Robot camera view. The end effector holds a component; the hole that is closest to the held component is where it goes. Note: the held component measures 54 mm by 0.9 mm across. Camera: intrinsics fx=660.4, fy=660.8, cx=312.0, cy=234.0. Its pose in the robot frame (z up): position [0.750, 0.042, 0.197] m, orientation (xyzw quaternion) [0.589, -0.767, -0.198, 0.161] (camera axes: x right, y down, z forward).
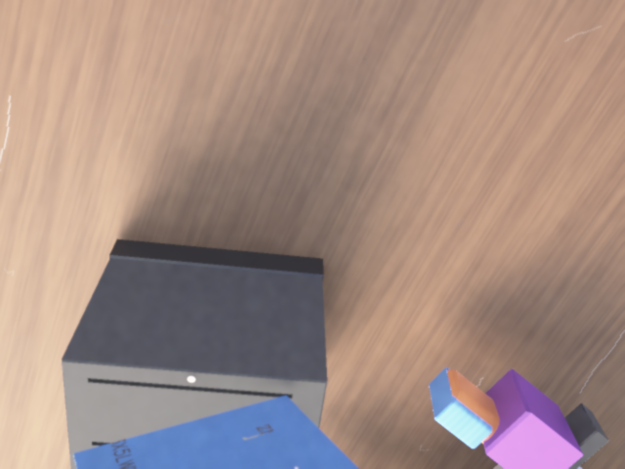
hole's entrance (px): [191, 388]
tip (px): [186, 423]
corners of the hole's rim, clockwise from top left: [90, 378], [289, 394], [289, 398], [91, 382]
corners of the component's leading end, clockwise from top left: [79, 451], [281, 396], [281, 399], [80, 454]
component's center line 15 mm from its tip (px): [203, 451]
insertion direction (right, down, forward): [-0.01, -0.49, 0.87]
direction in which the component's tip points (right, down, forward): [-0.43, -0.18, 0.89]
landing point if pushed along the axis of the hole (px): [194, 386]
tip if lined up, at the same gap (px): [183, 425]

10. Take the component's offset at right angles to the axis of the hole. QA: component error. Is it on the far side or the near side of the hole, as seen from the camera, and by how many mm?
Near side, 1 mm

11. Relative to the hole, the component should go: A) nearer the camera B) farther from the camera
B

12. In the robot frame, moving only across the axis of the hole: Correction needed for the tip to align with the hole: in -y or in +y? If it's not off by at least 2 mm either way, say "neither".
neither

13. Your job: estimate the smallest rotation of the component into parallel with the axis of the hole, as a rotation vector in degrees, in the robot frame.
[-28, -10, 0]

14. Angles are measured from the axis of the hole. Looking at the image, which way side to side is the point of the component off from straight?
Left

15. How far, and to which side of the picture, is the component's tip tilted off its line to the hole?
19.7° to the left

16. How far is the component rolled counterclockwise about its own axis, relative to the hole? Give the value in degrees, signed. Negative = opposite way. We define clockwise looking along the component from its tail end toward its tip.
6.4

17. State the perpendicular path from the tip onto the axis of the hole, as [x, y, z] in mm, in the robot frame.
[-0.5, 1.1, 0.0]

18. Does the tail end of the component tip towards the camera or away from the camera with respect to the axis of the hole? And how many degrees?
23.3° towards
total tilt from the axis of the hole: 30.1°
